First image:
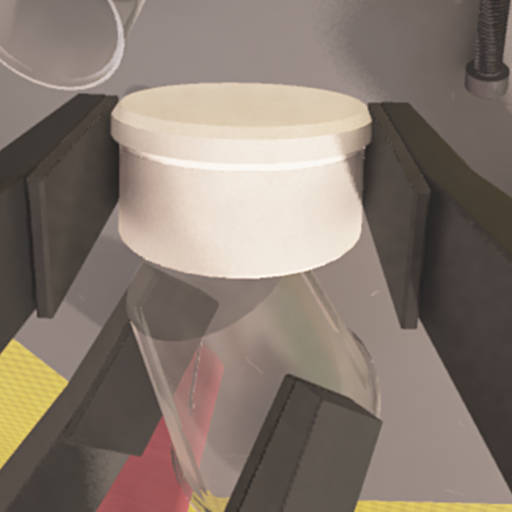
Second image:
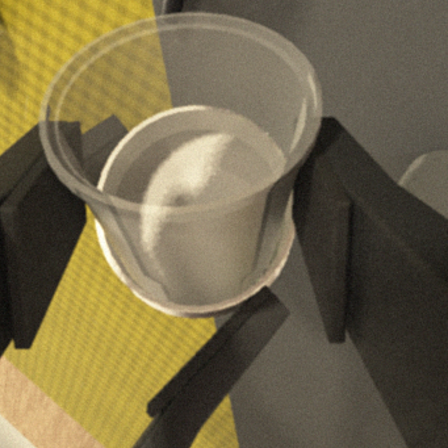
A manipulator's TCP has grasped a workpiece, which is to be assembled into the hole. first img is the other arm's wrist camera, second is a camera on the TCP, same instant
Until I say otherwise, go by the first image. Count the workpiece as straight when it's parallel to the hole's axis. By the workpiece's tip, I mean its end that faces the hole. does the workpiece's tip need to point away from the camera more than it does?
yes
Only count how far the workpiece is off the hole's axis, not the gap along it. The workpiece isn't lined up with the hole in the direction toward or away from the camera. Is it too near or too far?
Too near
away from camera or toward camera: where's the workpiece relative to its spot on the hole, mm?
toward camera, 4 mm
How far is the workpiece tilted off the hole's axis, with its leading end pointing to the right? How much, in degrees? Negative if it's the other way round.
-21
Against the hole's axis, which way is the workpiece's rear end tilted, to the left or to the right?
right
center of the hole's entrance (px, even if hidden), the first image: (241, 219)
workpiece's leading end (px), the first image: (208, 264)
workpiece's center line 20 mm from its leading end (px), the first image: (243, 339)
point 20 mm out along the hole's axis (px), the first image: (238, 316)
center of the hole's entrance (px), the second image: (196, 200)
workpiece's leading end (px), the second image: (197, 229)
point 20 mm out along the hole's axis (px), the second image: (192, 182)
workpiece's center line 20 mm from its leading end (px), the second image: (190, 170)
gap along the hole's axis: 7 mm
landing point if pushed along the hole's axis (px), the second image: (199, 233)
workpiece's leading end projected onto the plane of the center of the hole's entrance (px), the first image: (209, 227)
